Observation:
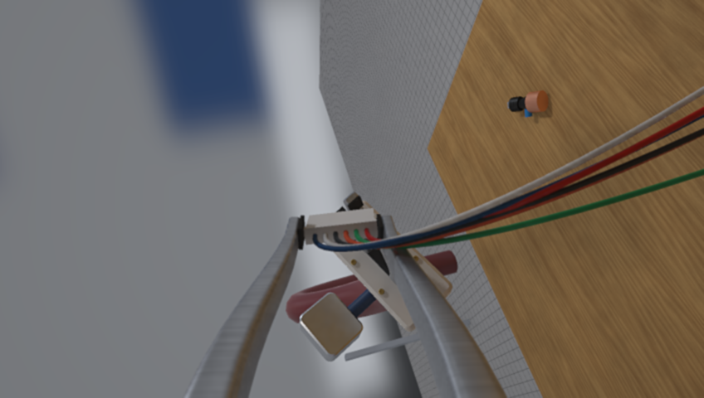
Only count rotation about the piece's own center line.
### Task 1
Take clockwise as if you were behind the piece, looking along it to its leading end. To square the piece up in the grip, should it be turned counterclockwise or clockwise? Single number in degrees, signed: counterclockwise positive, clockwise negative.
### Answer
-7
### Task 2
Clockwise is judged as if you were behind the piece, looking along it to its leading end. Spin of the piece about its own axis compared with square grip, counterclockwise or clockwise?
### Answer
counterclockwise
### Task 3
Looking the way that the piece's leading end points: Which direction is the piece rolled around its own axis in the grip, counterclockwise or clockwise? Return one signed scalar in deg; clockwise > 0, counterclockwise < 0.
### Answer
-7
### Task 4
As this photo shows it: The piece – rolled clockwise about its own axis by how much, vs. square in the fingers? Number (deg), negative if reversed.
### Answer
-7
